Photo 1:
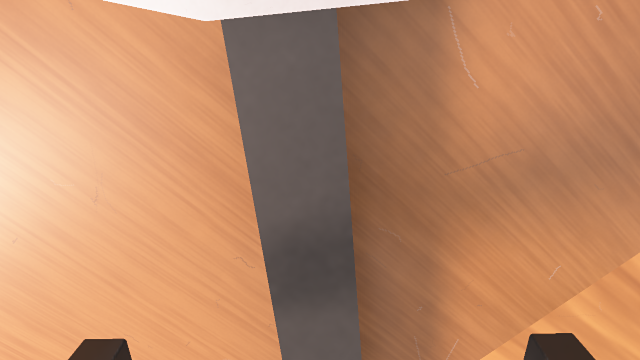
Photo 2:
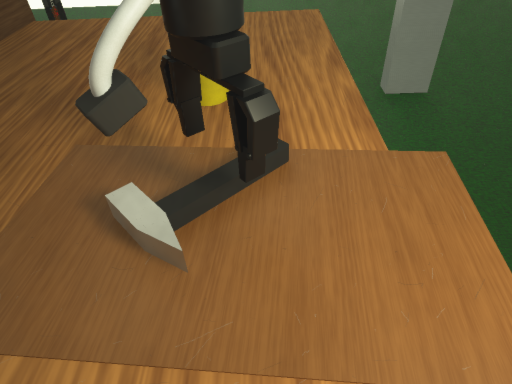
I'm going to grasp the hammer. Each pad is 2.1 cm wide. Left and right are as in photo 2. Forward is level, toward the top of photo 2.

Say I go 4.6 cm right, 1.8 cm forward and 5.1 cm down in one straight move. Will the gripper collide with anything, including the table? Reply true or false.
true
